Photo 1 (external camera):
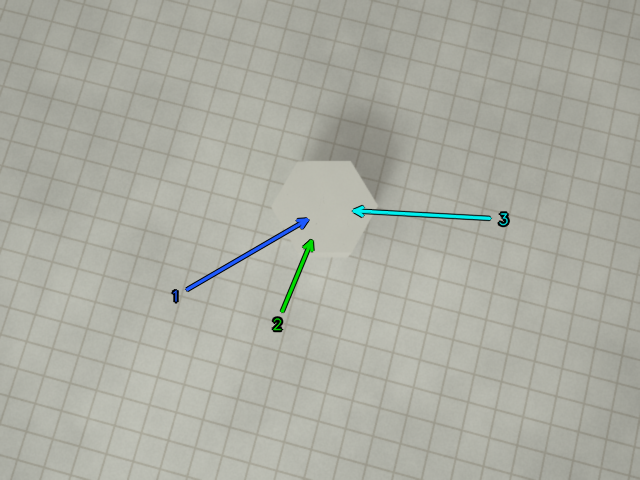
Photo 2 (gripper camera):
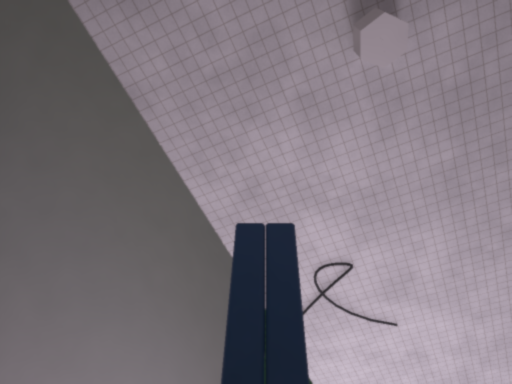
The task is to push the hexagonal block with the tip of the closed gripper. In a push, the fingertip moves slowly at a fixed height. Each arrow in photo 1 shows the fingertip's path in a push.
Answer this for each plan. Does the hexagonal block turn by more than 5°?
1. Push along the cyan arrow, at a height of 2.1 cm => No.
